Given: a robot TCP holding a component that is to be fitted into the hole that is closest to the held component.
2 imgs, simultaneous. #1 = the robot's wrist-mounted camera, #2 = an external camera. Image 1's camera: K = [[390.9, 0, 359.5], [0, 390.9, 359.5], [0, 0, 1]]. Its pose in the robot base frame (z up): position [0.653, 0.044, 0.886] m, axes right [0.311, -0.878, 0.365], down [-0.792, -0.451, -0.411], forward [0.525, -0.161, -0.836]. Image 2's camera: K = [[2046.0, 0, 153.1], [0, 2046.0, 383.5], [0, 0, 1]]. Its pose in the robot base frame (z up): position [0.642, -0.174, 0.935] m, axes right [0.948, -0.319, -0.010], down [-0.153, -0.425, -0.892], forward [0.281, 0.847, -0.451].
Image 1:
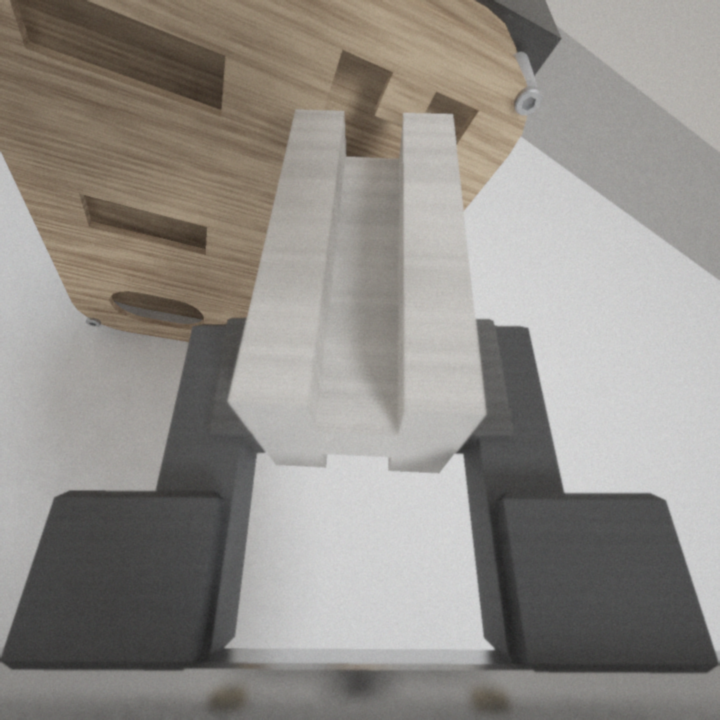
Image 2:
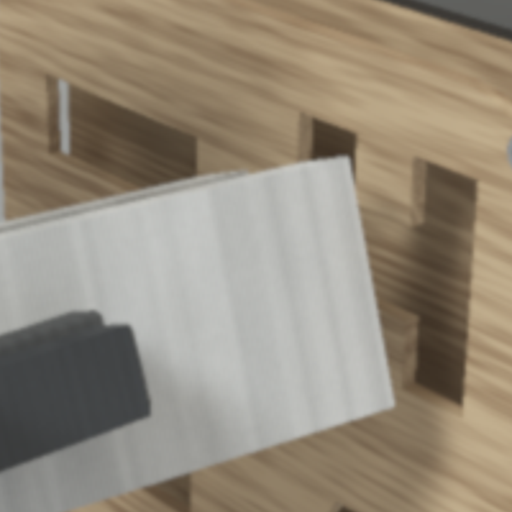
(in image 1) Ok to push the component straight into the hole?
No. Tilt the component's tail end 3 deg right and 3 deg to the far side, pivoting on its tip. Roll it 21 deg clockwise, as seen from its tail end. Move the component 2.9 mm right. Then slide it straight in.
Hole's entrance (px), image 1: (383, 148)
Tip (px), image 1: (371, 181)
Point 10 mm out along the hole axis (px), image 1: (384, 176)
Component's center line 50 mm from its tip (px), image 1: (360, 375)
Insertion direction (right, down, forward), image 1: [0.00, -0.90, 0.44]
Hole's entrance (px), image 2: (379, 262)
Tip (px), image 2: (296, 286)
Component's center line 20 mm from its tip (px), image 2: (167, 321)
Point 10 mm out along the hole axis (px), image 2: (321, 282)
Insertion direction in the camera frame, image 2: [0.79, -0.28, 0.54]
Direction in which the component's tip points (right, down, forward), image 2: [0.83, -0.24, 0.51]
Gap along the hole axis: 11.8 mm
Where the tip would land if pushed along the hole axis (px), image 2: (364, 262)
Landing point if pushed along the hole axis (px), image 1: (371, 147)
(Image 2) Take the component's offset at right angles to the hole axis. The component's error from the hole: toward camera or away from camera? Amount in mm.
Away from camera, 2.9 mm.
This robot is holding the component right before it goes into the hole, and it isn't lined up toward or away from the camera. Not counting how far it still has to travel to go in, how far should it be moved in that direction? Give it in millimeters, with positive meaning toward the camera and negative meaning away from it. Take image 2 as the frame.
+2.9 mm
